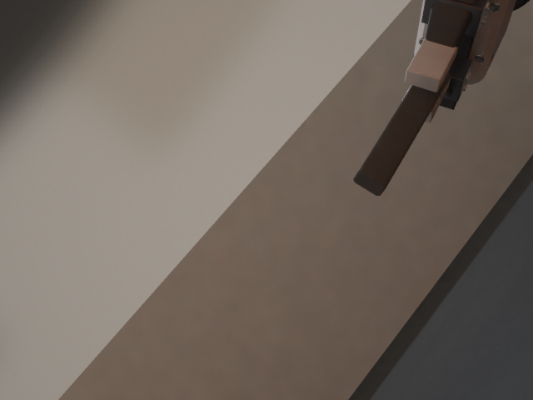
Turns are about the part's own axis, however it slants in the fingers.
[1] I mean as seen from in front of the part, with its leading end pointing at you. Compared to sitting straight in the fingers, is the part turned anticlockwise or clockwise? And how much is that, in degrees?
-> clockwise, 16 deg
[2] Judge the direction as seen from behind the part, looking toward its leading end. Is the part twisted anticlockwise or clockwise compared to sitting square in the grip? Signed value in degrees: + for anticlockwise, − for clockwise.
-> 16
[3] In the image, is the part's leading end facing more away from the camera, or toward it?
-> toward
